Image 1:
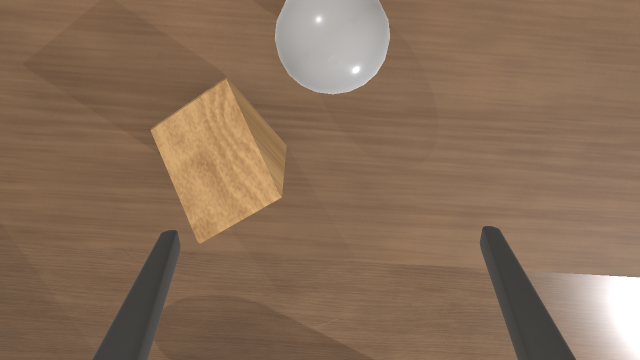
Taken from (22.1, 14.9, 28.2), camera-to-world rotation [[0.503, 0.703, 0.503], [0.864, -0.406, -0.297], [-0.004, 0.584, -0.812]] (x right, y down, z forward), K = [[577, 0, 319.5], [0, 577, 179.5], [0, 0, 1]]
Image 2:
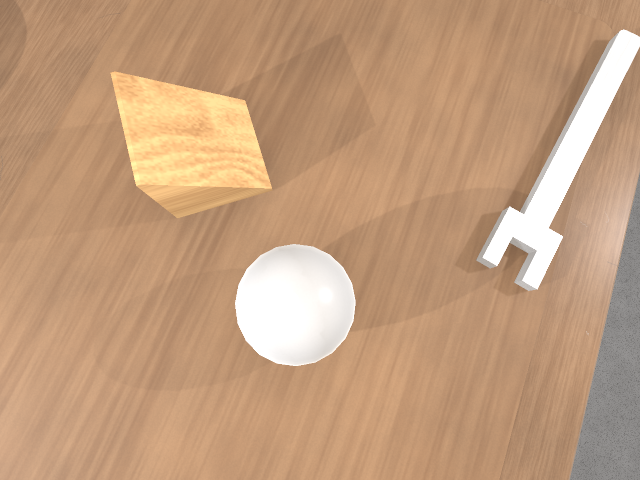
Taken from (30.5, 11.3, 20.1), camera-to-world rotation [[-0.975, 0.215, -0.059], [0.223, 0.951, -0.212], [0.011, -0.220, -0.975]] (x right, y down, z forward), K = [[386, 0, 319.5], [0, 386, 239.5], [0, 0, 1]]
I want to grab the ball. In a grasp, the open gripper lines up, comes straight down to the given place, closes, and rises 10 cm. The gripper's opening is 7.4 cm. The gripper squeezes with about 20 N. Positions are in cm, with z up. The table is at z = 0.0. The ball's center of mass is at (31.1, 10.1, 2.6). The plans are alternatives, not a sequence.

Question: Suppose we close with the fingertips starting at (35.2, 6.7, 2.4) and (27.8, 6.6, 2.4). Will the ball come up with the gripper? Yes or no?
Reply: No

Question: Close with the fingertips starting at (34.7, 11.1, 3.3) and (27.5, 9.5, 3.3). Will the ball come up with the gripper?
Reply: Yes

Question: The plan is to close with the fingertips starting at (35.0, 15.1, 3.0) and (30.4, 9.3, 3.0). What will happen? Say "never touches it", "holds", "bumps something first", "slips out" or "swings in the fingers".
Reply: bumps something first

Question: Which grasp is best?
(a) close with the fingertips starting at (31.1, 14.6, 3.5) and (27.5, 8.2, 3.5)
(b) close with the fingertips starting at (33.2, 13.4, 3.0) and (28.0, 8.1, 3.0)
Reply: (b)

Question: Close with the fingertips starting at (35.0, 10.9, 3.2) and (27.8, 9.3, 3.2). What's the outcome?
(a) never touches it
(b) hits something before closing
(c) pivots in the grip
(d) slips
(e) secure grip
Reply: e

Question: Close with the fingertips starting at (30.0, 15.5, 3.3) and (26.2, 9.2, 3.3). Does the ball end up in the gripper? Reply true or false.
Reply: false
